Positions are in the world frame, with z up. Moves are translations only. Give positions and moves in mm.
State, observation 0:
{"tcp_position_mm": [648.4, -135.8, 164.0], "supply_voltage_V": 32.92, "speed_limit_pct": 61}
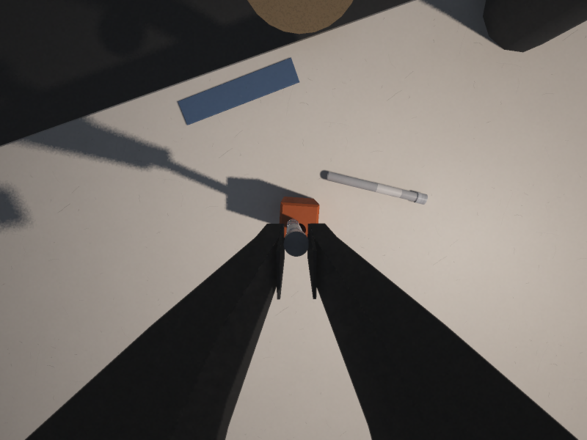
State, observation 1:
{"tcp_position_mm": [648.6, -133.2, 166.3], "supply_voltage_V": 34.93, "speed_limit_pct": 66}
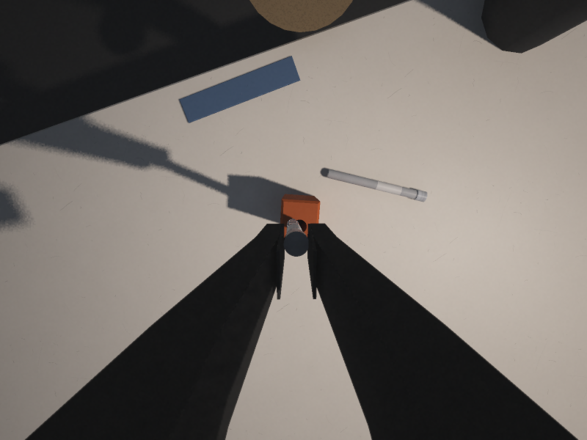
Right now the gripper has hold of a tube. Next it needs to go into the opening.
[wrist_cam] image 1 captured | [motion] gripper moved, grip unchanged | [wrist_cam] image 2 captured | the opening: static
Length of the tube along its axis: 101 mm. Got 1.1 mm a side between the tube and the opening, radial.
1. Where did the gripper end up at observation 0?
[648.4, -135.8, 164.0]
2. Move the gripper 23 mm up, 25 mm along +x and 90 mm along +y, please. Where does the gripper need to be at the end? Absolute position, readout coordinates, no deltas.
[673.6, -43.2, 189.3]
